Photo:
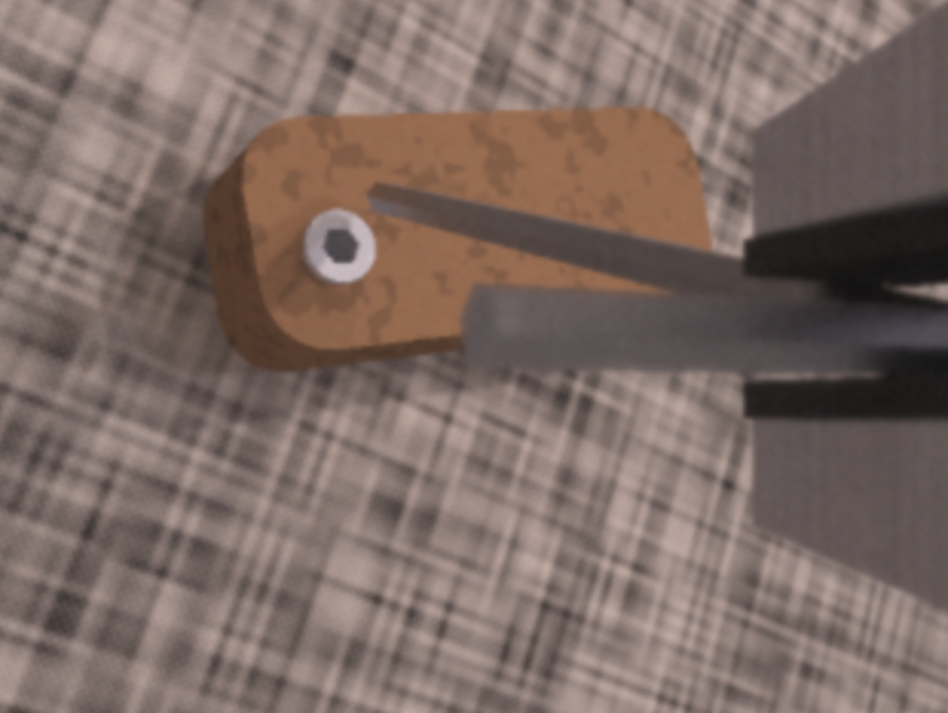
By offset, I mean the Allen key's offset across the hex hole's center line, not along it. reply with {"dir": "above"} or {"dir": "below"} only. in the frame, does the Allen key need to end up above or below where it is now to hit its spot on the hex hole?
{"dir": "below"}
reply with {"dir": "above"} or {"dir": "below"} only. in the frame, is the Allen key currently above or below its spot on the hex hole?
{"dir": "above"}
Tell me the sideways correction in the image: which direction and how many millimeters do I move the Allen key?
Left, 2.6 mm
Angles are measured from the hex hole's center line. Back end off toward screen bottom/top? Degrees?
Toward screen bottom, 20°
